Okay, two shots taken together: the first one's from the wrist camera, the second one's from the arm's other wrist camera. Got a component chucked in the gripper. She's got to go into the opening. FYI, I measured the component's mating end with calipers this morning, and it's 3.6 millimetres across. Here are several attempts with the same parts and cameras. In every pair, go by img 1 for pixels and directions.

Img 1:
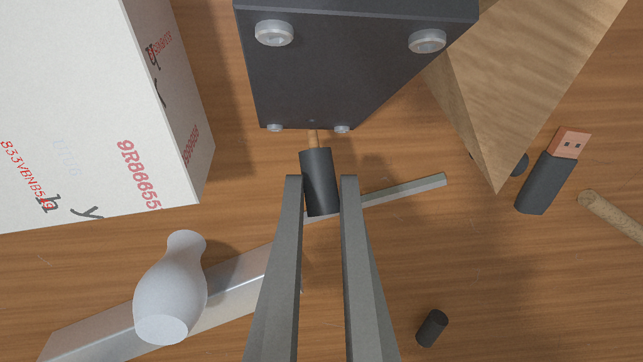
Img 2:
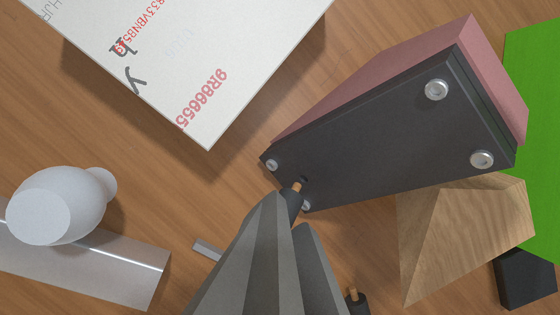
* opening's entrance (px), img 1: (311, 120)

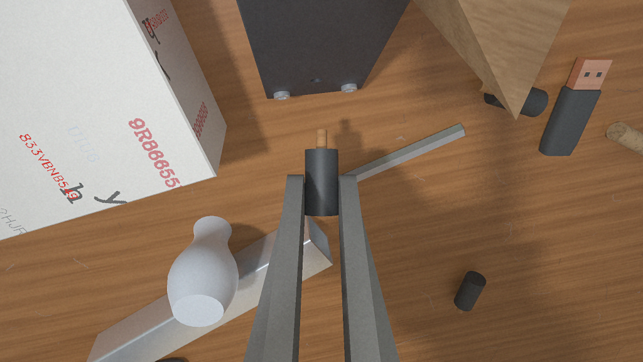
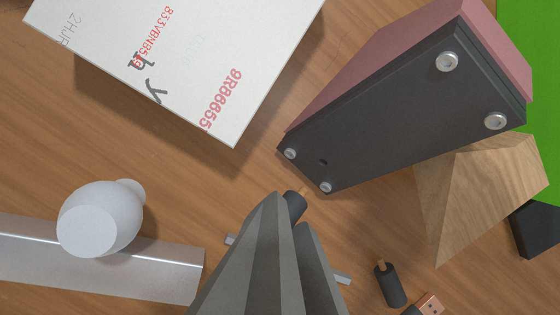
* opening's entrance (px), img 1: (316, 80)

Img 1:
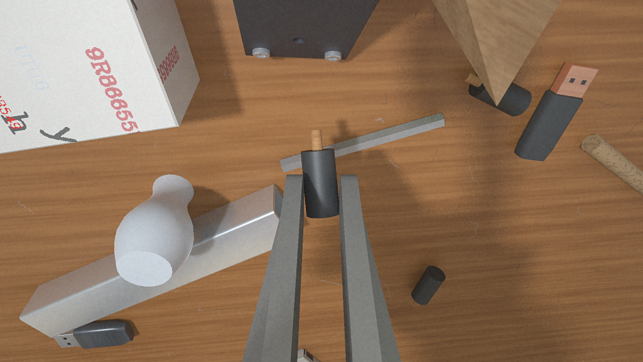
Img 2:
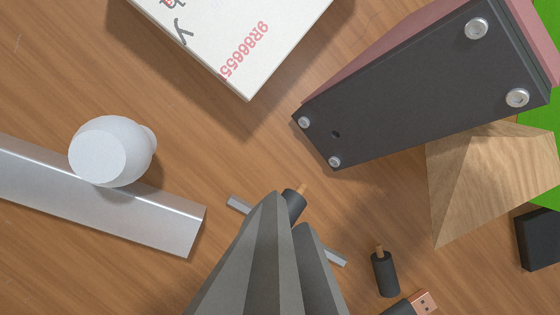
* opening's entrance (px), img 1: (299, 40)

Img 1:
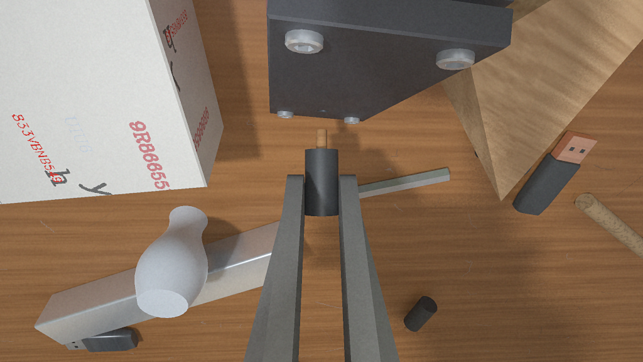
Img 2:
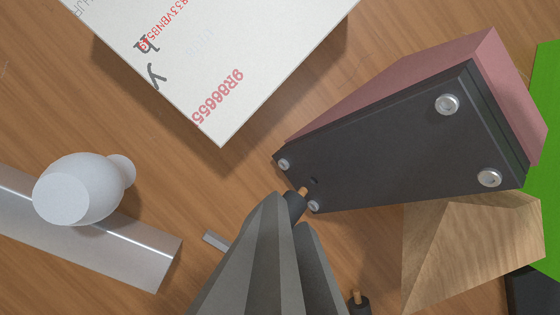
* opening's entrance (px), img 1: (322, 111)
